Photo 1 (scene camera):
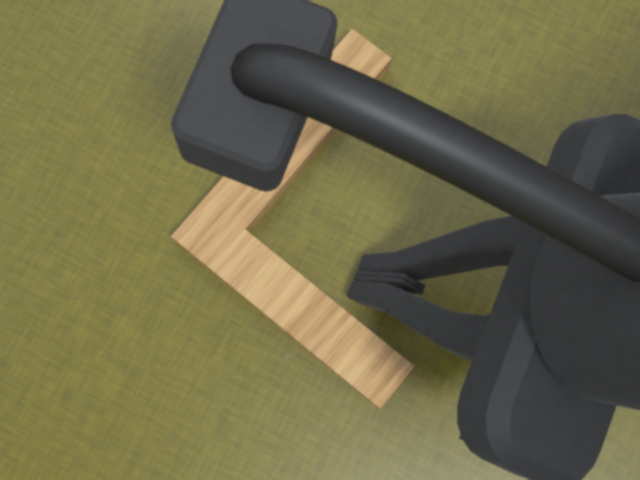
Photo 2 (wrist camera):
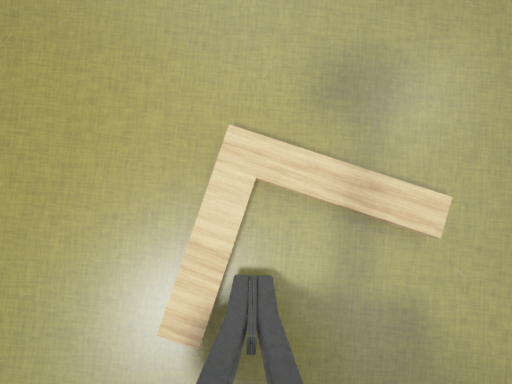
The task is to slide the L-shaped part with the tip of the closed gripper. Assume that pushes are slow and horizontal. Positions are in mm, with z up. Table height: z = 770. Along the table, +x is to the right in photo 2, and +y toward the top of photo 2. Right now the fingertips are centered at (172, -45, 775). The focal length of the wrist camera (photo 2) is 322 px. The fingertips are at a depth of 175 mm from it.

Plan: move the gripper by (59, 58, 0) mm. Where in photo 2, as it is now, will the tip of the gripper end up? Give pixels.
(358, 177)

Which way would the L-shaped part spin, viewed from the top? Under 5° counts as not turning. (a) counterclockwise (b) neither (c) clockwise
a
